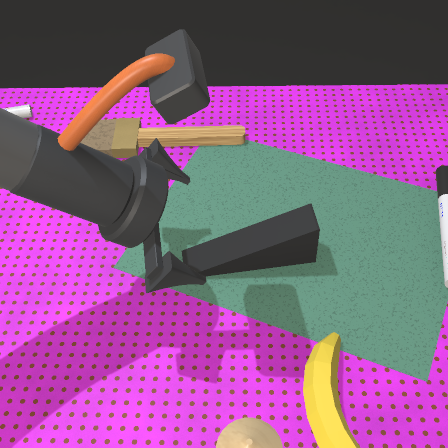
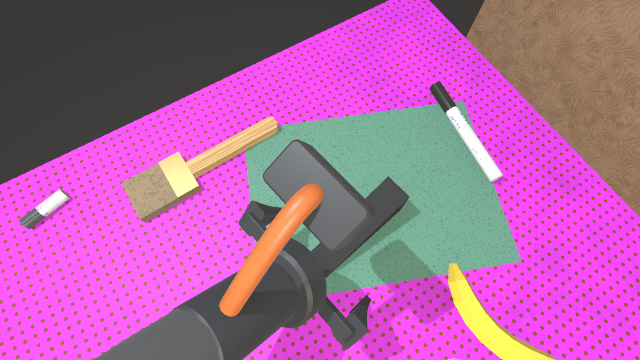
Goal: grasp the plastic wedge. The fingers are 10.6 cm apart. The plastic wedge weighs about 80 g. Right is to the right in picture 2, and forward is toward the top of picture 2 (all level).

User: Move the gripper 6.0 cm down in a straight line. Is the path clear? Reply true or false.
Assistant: false
